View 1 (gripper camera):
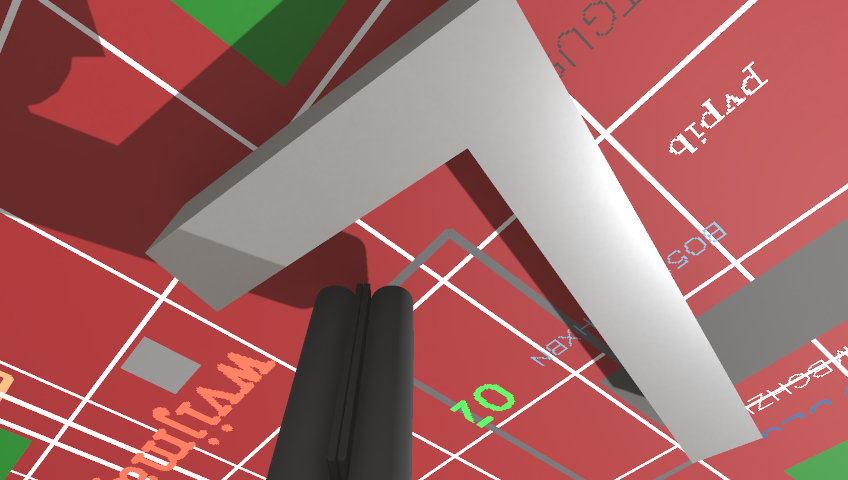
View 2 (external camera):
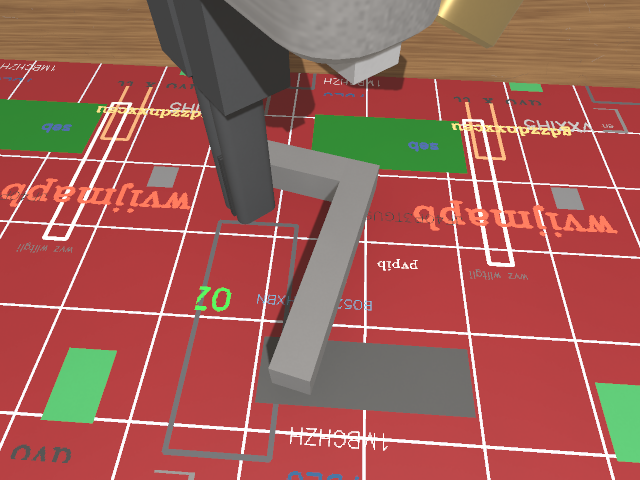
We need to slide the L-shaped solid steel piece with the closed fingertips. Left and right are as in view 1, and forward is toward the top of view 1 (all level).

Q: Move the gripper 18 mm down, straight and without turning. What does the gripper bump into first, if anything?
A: The table

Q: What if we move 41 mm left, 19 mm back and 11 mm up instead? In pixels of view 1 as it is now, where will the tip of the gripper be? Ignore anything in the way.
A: [140, 441]

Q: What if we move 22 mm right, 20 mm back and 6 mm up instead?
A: [484, 421]

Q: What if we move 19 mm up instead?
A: [354, 410]
